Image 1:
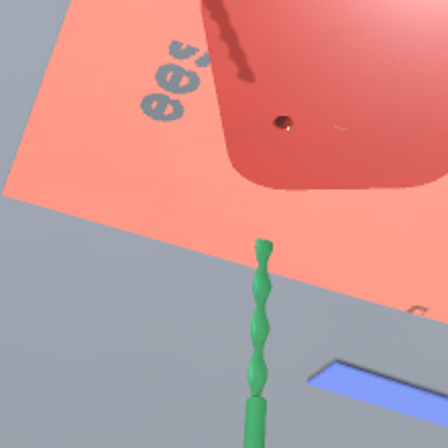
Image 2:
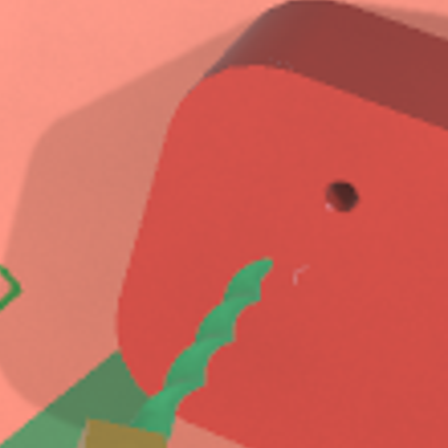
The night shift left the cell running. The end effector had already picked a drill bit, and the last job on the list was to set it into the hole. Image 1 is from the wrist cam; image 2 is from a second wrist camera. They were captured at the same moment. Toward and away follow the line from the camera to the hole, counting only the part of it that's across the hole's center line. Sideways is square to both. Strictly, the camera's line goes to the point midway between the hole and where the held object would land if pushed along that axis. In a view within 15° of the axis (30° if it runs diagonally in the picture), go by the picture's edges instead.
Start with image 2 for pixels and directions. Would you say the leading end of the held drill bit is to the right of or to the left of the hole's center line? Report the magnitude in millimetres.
Left, 3 mm
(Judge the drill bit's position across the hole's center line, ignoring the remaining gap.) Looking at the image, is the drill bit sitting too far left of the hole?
Yes
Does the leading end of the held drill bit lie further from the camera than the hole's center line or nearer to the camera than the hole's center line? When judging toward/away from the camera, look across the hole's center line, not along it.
Nearer
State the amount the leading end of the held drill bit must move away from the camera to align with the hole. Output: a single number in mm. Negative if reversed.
2
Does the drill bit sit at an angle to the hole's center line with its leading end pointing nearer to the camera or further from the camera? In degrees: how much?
Nearer, 1°
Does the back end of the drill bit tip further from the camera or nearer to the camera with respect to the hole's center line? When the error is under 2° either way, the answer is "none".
none
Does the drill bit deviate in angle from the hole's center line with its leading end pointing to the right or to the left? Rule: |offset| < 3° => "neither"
neither
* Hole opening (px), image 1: [283, 123]
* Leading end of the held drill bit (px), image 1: [264, 241]
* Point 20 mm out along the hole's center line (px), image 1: [279, 208]
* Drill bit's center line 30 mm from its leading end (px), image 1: [256, 405]
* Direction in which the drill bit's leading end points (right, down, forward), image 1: [0.04, -0.81, 0.59]
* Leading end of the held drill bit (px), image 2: [260, 268]
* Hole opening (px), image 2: [341, 197]
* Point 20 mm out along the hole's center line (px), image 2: [293, 279]
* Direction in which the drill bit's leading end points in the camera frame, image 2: [0.35, -0.27, 0.90]
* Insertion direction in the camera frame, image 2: [0.33, -0.27, 0.90]
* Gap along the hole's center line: 25 mm
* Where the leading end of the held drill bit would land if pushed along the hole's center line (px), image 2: [324, 167]
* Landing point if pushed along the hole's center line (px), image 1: [271, 133]
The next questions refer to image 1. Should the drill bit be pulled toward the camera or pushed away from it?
pulled
